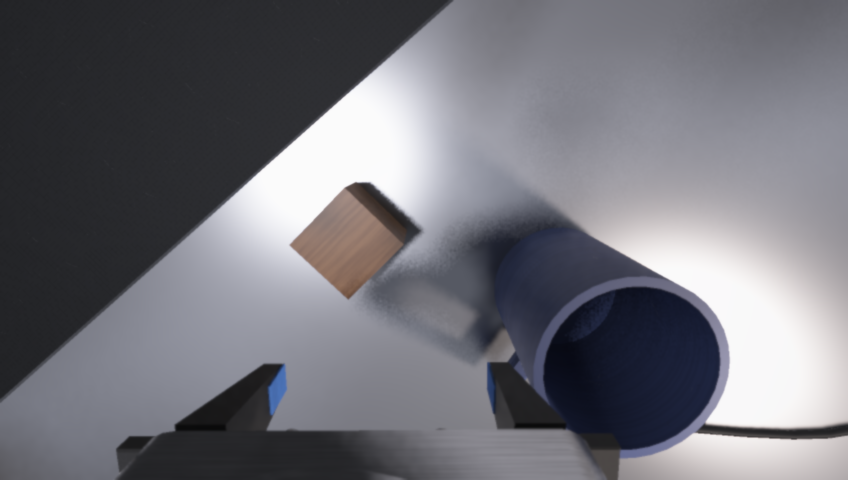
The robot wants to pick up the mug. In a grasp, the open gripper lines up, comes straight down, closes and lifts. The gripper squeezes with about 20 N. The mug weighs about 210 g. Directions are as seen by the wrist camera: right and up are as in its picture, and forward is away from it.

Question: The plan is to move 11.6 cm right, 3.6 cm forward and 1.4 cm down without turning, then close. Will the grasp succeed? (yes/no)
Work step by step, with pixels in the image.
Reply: Open fingertips: (593, 384) and (757, 383)
Their height above the table: 7.7 cm
Way in: clear.
The fingers overlap it by 2.3 cm from their tips.
Width at the pads: 1.0 cm
Once gripped, the pads press on it head-on.
Weight: about 210 g
Center of mass: (573, 327), 3.4 cm horizontally from the middle of where it's gripped
The pads can hold that.
Answer: yes

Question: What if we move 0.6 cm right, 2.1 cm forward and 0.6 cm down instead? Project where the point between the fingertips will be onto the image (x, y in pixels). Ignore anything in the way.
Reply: (406, 375)

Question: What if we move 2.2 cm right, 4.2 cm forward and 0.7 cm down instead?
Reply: (445, 364)

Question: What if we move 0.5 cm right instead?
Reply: (401, 375)

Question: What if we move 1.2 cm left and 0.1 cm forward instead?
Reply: (350, 375)

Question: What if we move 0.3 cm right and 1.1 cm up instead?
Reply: (396, 342)

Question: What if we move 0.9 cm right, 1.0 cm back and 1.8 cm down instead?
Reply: (411, 441)

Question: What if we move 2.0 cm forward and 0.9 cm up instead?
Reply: (390, 338)
